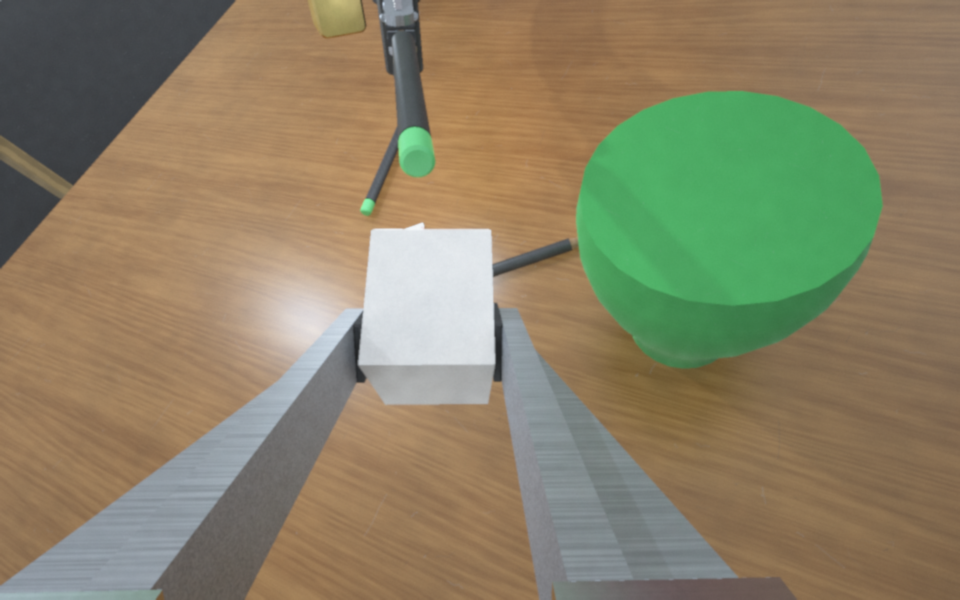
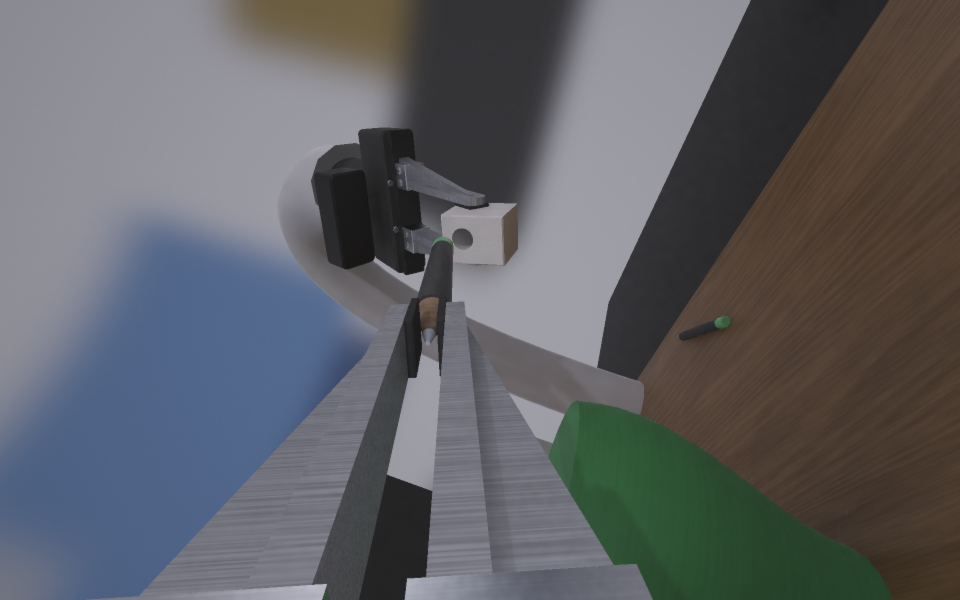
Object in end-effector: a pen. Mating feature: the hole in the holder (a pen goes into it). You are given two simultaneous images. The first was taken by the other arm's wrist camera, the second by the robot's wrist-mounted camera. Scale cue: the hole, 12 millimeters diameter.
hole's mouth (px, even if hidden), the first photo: (431,254)
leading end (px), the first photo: (417,163)
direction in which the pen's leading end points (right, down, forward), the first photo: [0.15, 0.69, -0.71]
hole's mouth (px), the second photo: (462,239)
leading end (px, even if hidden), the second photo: (443,246)
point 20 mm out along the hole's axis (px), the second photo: (449,250)
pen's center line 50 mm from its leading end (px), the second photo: (439,267)
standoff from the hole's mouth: 2.96 cm
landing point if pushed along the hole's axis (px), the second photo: (463,230)
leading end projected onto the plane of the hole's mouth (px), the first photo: (413,256)
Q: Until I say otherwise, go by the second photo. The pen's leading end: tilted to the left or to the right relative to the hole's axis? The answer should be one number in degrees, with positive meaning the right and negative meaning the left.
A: -20
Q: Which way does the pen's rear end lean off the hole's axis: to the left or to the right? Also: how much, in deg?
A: right, 20°
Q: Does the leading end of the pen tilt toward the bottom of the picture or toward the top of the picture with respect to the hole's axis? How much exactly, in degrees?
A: down, 8°
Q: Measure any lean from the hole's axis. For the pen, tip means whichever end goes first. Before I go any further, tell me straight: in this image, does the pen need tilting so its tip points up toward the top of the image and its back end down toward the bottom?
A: Yes
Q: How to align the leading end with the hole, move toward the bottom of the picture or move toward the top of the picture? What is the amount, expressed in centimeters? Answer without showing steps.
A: down, 0.48 cm
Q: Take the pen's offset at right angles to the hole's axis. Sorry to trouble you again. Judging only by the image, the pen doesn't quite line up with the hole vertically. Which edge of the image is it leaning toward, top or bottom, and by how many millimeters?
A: Top, 4.8 mm
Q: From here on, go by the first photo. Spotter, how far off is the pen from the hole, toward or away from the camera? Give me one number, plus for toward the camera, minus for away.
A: -1.4 mm
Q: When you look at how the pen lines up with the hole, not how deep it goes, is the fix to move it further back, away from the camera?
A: No
